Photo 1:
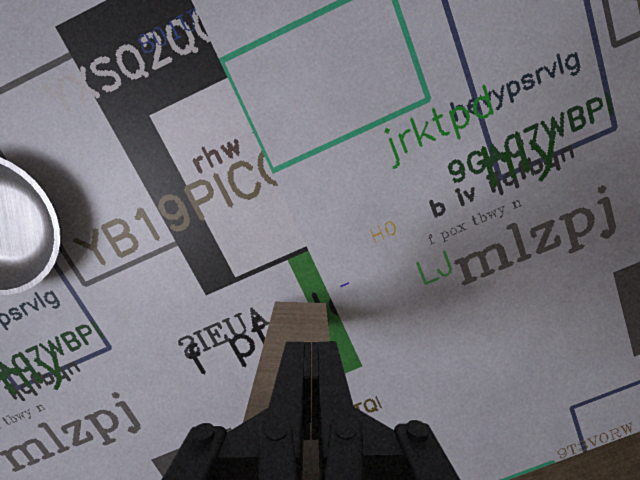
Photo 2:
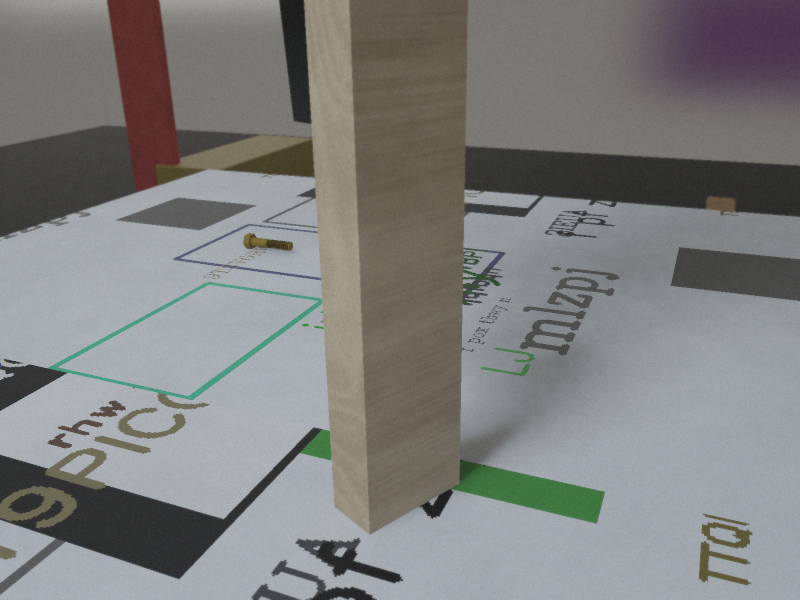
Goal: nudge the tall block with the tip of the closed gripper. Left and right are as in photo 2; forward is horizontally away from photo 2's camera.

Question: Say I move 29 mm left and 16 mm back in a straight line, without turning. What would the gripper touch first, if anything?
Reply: Nothing
